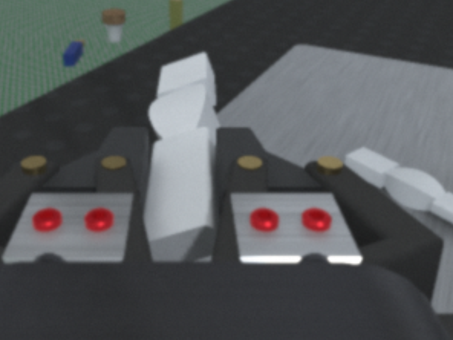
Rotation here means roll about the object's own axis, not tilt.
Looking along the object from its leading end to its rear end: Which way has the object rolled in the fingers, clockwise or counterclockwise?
Clockwise
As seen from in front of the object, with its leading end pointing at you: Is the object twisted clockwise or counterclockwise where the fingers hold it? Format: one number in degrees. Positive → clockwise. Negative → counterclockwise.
21
